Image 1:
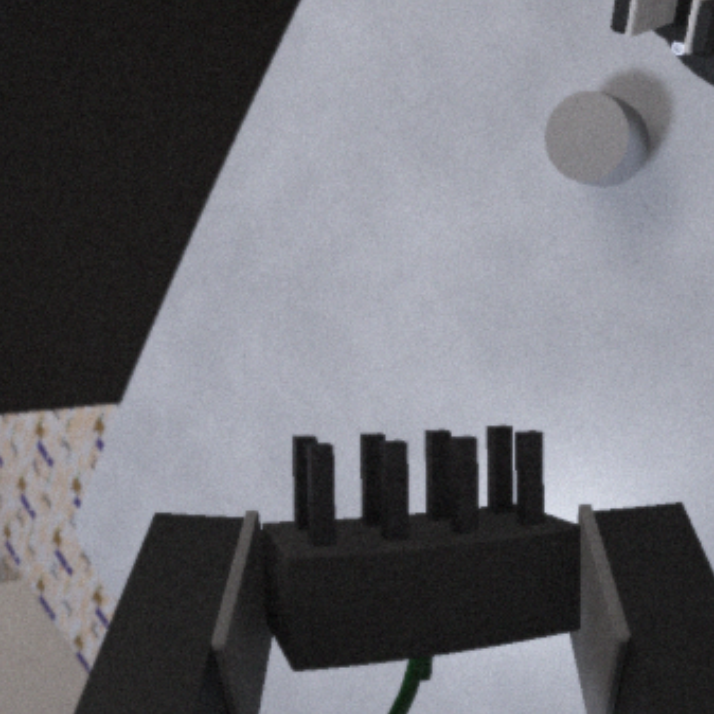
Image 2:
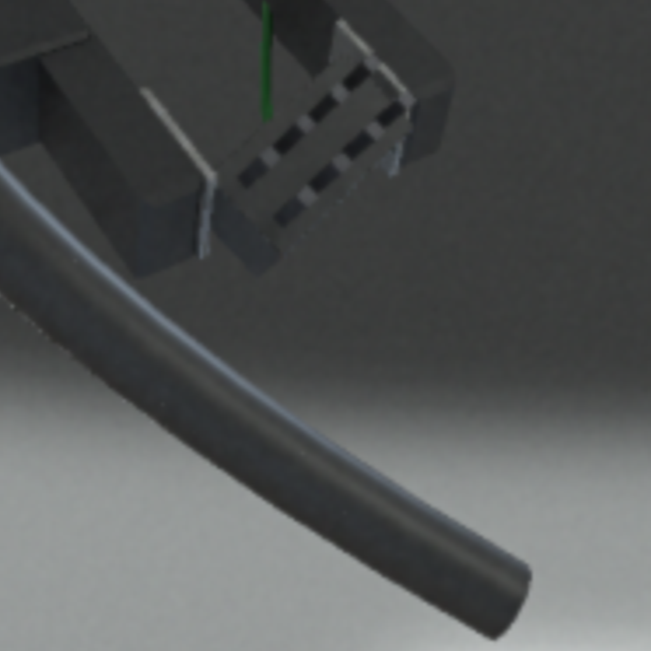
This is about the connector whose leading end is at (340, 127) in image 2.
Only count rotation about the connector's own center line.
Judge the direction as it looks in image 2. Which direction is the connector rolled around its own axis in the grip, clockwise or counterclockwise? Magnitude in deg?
counterclockwise, 19°
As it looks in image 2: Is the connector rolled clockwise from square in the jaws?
no
